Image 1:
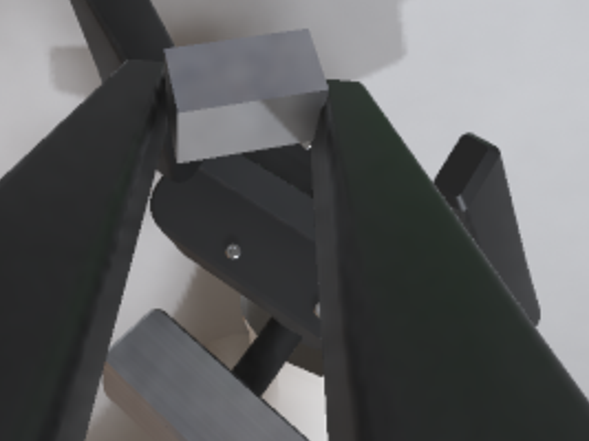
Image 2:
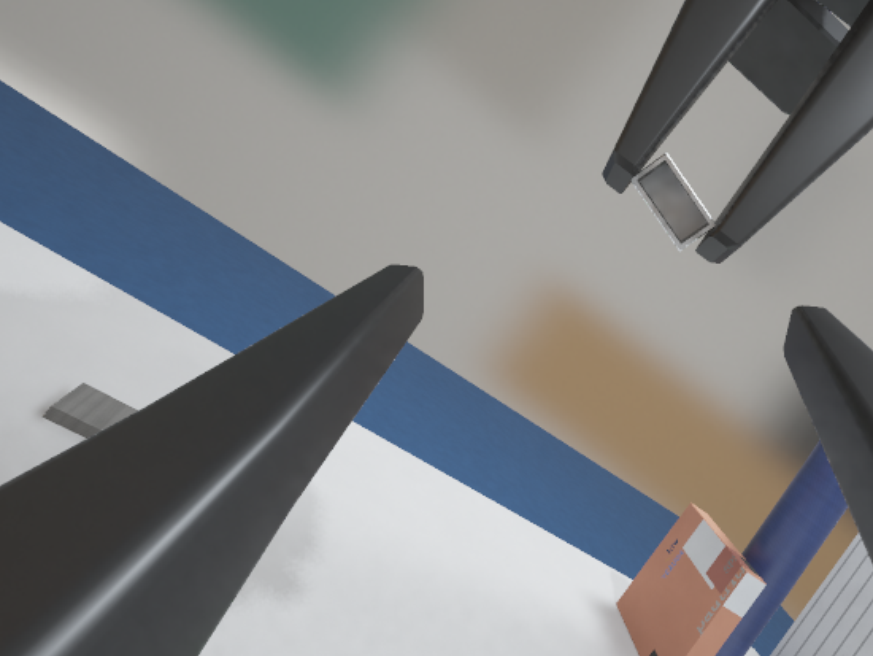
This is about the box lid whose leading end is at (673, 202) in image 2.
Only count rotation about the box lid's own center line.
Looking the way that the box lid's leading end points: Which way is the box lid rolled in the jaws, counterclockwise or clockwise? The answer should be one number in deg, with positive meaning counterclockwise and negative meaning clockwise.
18
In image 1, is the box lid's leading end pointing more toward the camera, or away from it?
Away
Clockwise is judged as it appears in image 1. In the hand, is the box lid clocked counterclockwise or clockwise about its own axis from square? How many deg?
Counterclockwise, 18°
